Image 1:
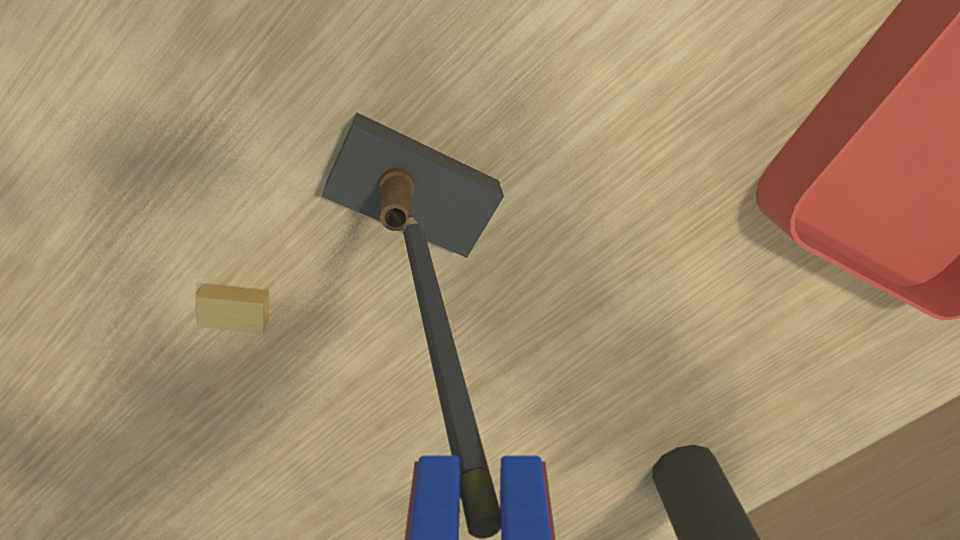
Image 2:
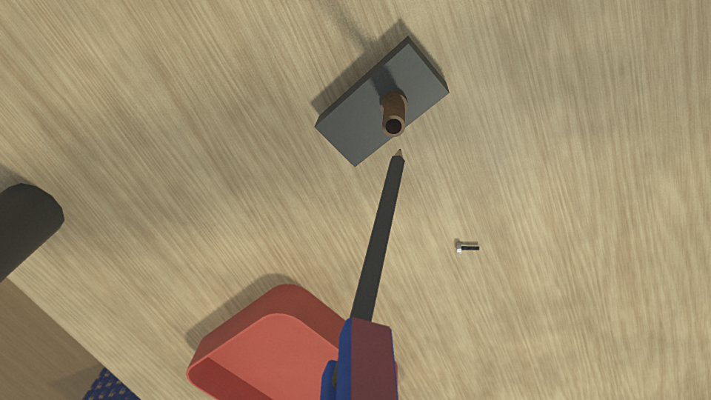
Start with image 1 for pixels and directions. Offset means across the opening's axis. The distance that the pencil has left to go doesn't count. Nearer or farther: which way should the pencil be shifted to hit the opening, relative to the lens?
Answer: Farther

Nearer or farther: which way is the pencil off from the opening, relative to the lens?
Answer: Nearer

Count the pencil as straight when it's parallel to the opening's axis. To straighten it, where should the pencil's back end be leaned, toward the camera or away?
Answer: It should be leaned toward the camera.

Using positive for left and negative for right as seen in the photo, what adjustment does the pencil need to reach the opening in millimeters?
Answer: +6 mm

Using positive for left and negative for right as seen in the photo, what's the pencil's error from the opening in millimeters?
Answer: -6 mm

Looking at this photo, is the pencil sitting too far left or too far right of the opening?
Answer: It's sitting too far right.

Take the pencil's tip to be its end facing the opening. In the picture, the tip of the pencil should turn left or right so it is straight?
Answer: right

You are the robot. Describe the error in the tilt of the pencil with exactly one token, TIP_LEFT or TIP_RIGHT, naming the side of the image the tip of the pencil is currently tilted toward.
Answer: TIP_LEFT
